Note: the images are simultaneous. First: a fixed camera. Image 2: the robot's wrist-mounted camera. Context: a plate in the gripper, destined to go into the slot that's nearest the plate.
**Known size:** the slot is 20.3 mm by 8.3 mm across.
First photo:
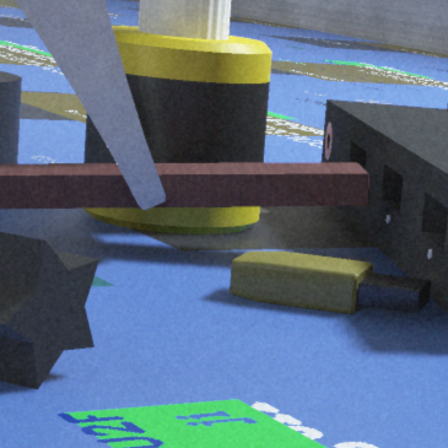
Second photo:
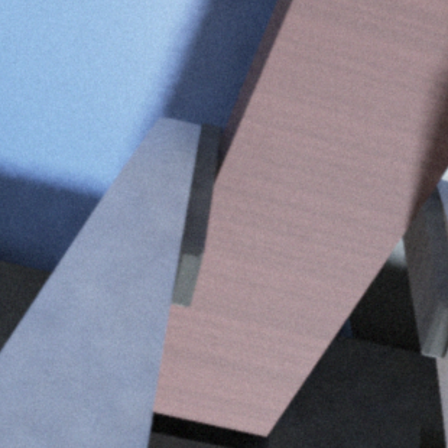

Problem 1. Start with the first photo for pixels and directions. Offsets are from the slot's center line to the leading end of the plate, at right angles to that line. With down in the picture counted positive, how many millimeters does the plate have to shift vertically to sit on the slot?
0.6 mm
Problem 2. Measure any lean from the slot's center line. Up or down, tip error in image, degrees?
Up 4°
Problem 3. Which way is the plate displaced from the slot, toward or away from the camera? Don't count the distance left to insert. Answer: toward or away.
toward
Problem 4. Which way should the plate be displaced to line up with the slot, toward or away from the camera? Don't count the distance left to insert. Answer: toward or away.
away
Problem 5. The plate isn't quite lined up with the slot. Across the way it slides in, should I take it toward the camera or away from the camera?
away
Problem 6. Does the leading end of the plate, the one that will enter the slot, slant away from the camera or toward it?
toward
